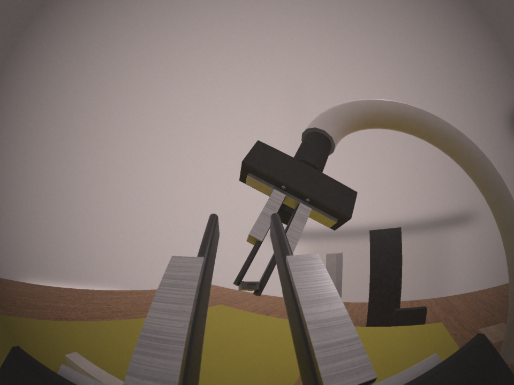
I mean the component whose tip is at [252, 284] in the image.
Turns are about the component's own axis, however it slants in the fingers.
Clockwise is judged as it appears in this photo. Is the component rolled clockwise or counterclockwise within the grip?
counterclockwise
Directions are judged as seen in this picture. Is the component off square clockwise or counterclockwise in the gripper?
counterclockwise
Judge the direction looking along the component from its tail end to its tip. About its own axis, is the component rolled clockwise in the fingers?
yes
